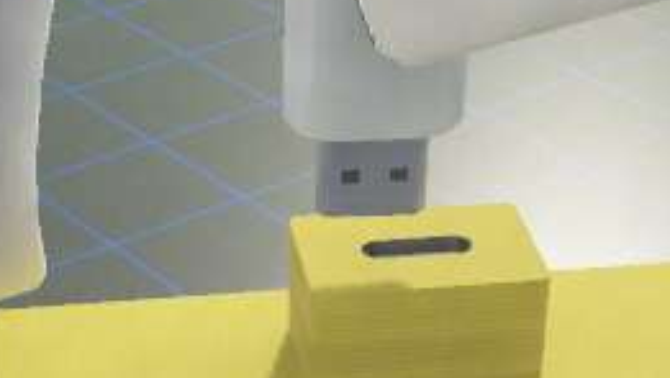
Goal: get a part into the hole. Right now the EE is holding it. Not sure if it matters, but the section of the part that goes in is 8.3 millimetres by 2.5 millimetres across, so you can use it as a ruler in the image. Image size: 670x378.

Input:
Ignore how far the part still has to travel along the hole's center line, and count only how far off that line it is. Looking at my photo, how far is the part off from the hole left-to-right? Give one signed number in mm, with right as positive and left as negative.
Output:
-3.6 mm
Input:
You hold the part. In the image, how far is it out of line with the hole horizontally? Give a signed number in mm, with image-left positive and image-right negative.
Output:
+3.6 mm
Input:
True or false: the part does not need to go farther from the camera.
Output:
False
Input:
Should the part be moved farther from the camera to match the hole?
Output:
Yes
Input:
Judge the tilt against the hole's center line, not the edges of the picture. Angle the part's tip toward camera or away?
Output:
away
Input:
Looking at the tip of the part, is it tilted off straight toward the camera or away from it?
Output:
Toward
